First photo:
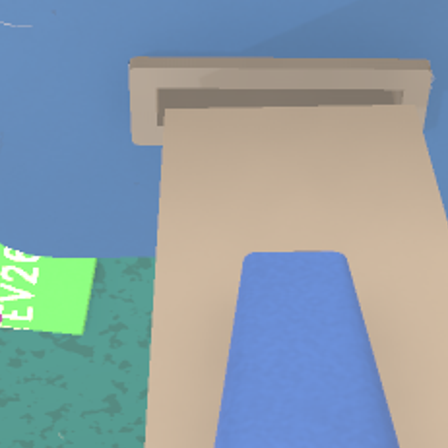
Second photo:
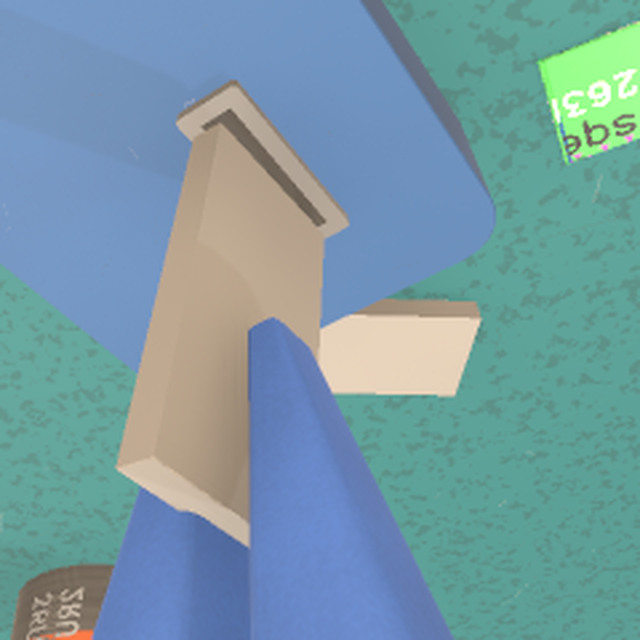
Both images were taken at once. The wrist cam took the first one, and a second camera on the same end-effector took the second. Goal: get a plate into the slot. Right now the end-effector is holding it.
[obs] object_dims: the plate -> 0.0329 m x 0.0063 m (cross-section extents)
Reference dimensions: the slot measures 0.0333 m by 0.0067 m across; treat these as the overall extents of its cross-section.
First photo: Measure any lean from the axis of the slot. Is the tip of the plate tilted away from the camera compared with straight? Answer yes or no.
yes
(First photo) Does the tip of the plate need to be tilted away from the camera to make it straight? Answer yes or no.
no
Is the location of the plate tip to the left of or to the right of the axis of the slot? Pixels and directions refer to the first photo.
Right
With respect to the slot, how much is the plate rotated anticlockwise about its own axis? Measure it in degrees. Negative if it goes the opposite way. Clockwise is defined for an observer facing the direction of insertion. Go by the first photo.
2
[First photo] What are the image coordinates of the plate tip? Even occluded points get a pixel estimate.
(290, 126)
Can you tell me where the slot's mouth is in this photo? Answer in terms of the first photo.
(279, 108)
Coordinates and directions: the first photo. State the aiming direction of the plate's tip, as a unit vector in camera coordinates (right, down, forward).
[-0.06, -0.52, 0.85]
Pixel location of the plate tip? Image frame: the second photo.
(262, 187)
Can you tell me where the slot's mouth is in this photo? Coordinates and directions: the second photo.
(267, 176)
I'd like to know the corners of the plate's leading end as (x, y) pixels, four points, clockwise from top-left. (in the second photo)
(193, 136), (221, 121), (324, 234), (297, 245)
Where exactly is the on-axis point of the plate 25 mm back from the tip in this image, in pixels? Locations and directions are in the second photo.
(248, 288)
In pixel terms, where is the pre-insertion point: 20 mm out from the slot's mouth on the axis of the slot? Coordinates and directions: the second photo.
(271, 245)
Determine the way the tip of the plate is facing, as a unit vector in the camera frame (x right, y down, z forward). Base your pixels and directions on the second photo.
[0.11, -0.69, 0.71]
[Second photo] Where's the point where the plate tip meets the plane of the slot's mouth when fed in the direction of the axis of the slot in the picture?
(261, 174)
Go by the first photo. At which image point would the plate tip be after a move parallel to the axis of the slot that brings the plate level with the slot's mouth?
(288, 104)
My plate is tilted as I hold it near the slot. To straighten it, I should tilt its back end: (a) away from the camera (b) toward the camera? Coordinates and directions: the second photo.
b
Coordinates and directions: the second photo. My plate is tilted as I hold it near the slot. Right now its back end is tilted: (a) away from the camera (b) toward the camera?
a
